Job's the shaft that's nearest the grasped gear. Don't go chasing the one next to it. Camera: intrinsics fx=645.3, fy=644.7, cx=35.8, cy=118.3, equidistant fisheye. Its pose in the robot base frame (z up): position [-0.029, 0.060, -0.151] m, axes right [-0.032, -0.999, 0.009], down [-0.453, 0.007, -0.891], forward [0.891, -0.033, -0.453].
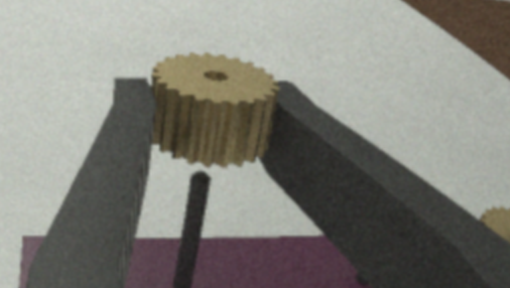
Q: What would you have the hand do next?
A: It's lined up and straight, so guide it straight on.
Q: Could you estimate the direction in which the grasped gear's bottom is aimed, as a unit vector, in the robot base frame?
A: [0.00, 0.00, -1.00]
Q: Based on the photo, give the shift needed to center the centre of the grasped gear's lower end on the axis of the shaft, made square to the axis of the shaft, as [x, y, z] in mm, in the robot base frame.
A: [-0.1, 0.1, 0.0]
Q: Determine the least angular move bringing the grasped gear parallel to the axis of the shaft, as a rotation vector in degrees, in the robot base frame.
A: [0, 0, 0]
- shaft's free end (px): (201, 173)
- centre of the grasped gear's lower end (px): (207, 136)
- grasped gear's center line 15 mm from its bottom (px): (214, 84)
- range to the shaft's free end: 17.8 cm
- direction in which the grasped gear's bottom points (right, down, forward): [-0.01, 0.89, 0.45]
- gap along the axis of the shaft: 11.5 mm
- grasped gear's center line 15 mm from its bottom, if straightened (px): (214, 84)
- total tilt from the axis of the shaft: 0.0 deg
